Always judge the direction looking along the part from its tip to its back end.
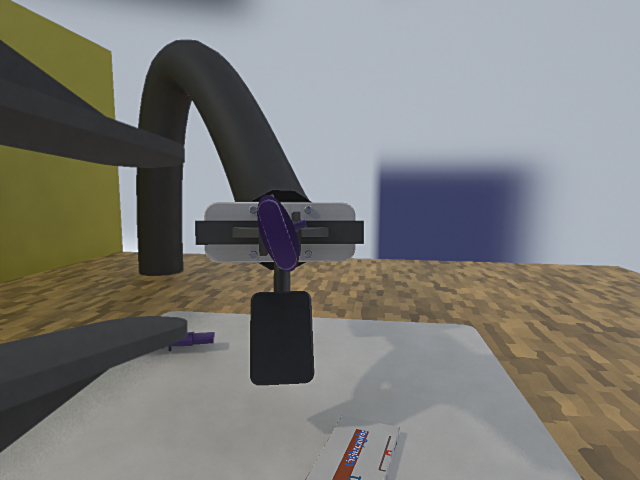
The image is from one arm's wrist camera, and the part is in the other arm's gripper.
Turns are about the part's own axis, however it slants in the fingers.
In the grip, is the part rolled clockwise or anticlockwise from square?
Anticlockwise
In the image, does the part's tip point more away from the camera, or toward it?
Toward
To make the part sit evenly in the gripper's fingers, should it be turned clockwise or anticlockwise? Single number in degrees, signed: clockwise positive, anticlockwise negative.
19
